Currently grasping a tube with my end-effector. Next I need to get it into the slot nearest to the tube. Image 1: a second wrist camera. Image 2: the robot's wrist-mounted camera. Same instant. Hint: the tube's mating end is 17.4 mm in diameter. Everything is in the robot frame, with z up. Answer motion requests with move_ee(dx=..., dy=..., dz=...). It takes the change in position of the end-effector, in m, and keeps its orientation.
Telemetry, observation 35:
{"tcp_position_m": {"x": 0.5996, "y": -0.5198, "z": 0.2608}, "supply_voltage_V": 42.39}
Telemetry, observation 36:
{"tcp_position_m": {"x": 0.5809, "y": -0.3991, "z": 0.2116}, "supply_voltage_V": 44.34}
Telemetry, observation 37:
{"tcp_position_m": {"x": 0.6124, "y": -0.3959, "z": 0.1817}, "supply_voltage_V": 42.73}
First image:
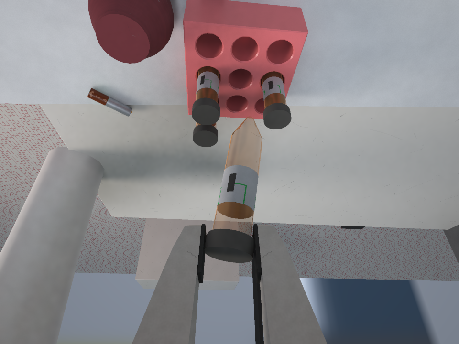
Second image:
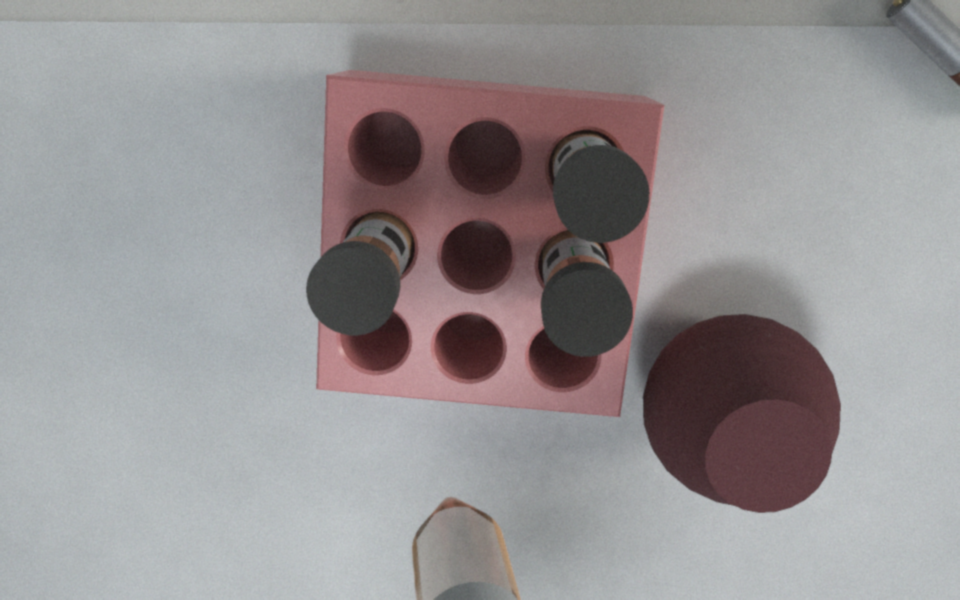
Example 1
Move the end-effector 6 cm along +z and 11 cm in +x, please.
move_ee(dx=0.1100, dy=0.0000, dz=0.0600)
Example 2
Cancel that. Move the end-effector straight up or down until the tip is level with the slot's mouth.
move_ee(dx=0.0000, dy=0.0000, dz=-0.0781)
